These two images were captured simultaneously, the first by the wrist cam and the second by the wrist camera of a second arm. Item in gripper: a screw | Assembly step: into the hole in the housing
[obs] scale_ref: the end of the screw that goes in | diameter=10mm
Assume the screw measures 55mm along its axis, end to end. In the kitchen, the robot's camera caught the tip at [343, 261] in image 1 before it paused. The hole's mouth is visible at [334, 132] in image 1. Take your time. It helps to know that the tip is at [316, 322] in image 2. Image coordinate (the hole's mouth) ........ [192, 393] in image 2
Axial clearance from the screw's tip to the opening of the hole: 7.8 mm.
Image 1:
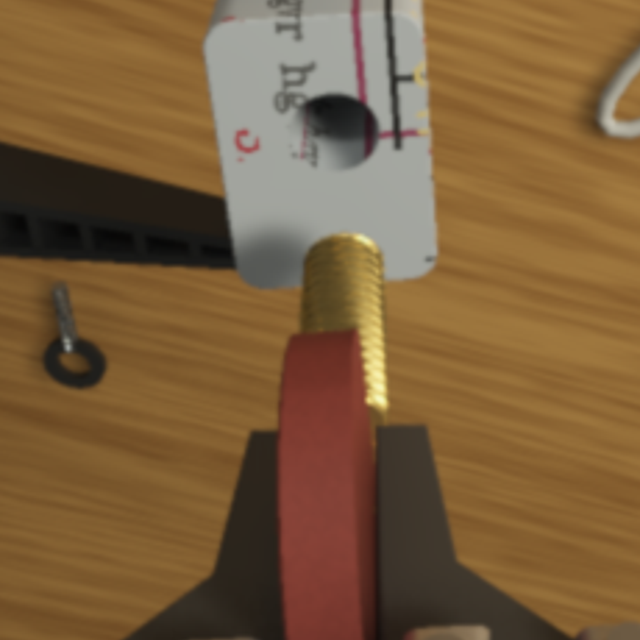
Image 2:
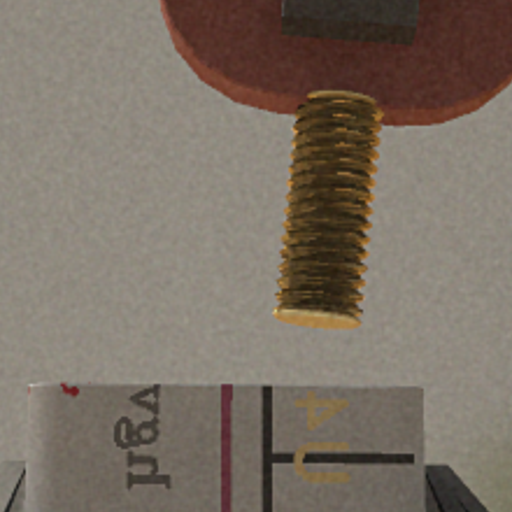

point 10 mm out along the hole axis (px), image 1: [331, 177]
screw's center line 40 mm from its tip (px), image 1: [338, 557]
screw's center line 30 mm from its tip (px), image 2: [344, 59]
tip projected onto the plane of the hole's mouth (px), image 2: [317, 394]
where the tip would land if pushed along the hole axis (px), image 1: [345, 224]
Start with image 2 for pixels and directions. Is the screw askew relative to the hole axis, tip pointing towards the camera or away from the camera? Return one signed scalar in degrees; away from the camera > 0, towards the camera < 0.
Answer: -1
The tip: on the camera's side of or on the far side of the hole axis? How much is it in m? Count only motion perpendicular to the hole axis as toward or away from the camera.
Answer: far side, 0.0006 m
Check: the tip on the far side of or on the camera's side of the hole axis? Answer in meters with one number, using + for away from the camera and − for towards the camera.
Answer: +0.0006
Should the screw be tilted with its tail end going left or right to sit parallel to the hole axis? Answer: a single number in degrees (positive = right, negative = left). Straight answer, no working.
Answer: -6
